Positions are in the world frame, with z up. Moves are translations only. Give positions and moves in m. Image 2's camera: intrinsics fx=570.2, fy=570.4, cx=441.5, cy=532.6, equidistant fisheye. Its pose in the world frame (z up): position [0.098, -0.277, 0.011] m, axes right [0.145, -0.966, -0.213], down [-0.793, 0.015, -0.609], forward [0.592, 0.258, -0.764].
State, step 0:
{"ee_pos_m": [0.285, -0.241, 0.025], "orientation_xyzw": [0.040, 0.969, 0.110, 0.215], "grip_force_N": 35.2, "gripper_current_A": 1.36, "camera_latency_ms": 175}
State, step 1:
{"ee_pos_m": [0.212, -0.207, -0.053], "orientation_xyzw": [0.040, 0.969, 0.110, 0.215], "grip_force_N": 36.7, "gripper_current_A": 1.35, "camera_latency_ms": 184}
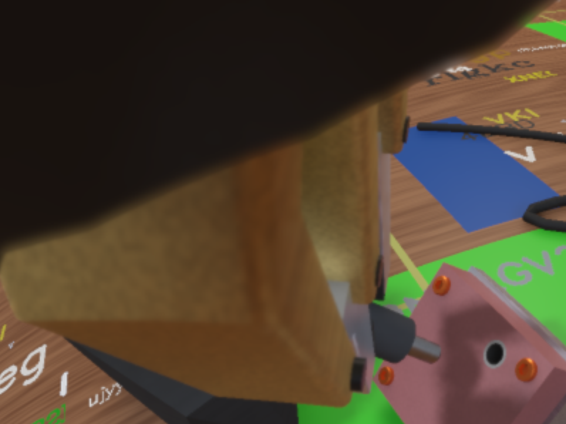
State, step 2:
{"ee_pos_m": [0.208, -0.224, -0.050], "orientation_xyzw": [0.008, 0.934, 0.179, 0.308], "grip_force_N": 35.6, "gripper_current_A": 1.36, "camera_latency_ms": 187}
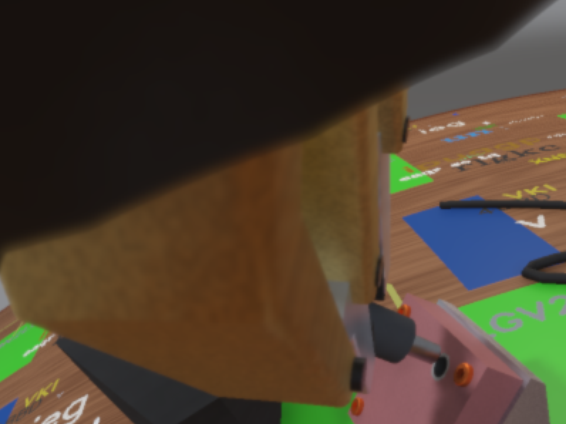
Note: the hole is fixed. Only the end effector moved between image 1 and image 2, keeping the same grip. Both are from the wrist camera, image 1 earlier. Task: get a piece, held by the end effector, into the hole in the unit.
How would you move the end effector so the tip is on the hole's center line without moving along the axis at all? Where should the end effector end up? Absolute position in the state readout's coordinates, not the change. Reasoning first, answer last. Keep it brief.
Now at [0.208, -0.224, -0.050]
Move by [0.000, 0.002, -0.002]
x: 0.208 + 0.000 = 0.208
y: -0.224 + 0.002 = -0.222
z: -0.050 - 0.002 = -0.052
So: [0.208, -0.222, -0.052]
